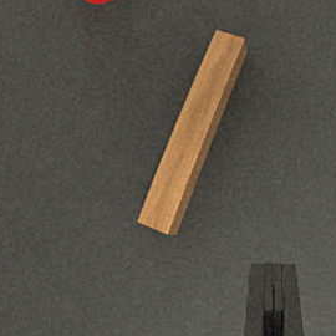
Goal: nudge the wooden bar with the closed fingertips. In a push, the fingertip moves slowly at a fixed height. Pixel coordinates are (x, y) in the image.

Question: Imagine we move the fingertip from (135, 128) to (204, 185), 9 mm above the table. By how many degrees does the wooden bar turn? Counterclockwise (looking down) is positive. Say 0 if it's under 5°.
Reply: 27
